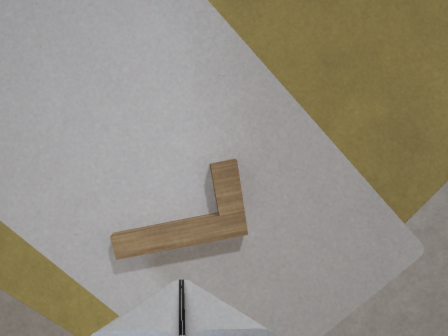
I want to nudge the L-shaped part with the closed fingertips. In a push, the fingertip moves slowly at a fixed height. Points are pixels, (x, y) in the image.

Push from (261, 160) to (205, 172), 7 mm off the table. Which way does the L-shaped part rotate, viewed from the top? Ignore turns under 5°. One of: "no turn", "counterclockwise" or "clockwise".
counterclockwise
